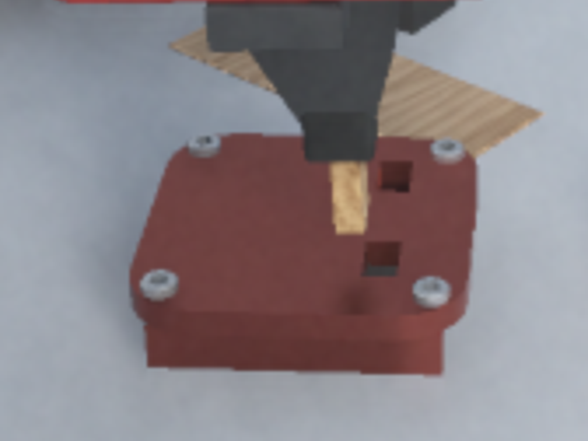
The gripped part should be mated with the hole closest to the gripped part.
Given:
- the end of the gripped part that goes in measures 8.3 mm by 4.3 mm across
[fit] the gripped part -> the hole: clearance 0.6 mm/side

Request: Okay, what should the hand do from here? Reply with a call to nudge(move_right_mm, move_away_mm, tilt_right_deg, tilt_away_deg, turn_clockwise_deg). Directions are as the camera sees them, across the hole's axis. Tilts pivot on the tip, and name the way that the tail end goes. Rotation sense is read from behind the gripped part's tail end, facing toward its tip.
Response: nudge(4.3, -0.2, 2, 3, 1)
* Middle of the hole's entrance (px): (381, 258)
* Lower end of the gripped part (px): (352, 218)
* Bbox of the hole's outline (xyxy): [360, 241, 401, 276]
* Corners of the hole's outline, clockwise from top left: (366, 241), (401, 242), (396, 276), (360, 275)
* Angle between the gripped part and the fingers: 0°
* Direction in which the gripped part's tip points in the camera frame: [0.03, 0.87, 0.49]
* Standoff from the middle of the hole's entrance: 7.5 mm
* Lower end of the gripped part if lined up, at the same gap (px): (380, 217)
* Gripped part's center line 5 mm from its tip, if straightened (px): (351, 190)
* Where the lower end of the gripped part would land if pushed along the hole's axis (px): (353, 259)
